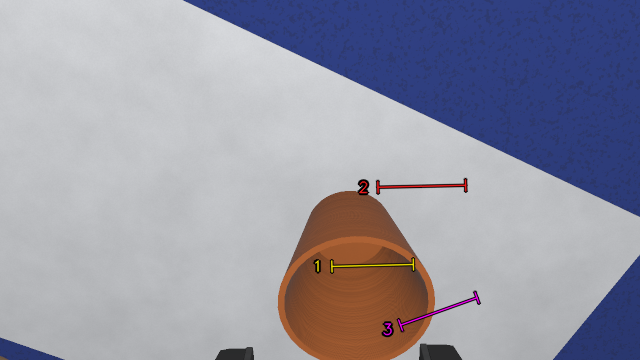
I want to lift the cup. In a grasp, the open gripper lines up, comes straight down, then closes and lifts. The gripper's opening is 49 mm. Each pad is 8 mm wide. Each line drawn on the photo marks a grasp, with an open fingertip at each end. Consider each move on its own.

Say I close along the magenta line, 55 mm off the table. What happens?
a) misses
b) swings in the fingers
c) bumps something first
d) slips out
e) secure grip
c

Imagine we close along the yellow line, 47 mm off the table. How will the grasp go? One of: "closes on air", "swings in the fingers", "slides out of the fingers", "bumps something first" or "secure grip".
bumps something first
